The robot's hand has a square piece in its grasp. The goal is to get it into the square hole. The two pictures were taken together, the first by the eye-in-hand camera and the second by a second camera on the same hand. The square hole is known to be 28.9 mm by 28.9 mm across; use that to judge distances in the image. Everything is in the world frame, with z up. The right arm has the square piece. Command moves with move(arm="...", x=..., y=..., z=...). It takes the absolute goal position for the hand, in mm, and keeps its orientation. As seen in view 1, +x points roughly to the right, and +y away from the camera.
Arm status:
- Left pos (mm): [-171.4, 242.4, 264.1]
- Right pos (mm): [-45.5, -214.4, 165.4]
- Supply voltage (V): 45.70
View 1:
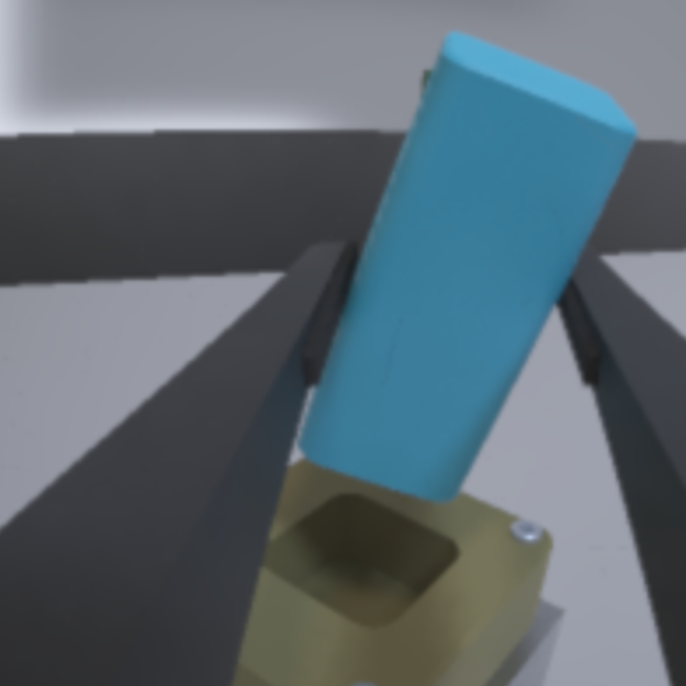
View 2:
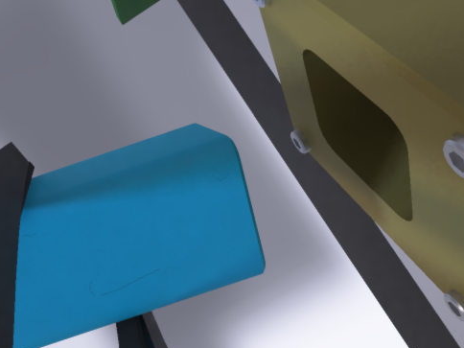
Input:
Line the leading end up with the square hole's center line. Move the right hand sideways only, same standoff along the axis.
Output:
move(arm="right", x=-48.0, y=-217.4, z=165.4)

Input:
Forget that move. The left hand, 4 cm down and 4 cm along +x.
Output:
move(arm="left", x=-131.4, y=242.4, z=224.1)
